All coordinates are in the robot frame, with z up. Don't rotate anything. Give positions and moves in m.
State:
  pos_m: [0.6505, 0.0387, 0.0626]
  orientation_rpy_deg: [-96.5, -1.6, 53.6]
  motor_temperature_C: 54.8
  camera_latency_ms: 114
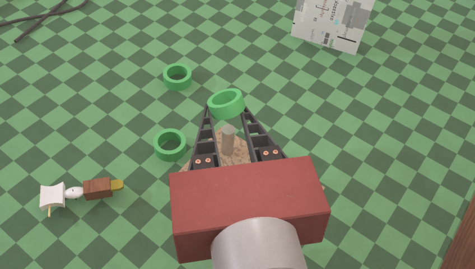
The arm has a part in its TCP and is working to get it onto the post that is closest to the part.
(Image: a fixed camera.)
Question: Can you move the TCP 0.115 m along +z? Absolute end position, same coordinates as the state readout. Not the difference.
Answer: [0.6505, 0.0387, 0.1776]
